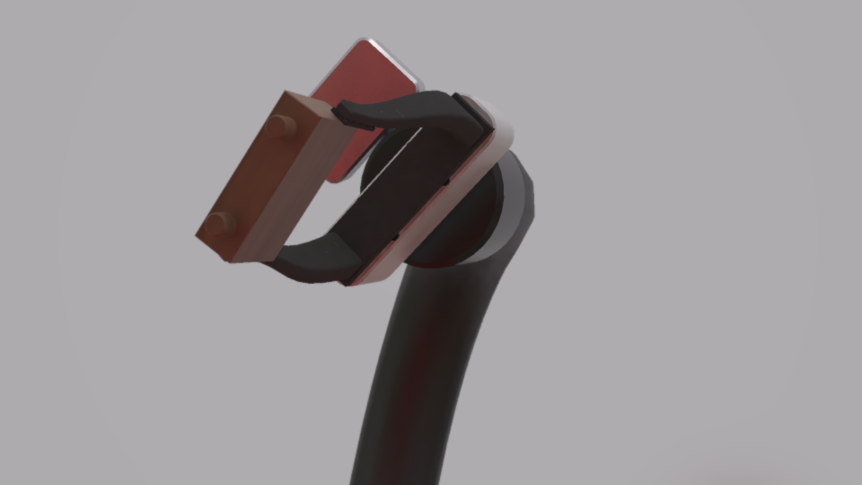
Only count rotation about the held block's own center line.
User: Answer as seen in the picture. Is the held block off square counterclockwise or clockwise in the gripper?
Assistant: Counterclockwise

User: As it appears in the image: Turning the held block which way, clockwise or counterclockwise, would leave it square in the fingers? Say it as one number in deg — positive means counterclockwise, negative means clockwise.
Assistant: -9

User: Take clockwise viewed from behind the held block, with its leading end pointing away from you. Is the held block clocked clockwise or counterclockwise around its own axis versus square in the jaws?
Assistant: Clockwise
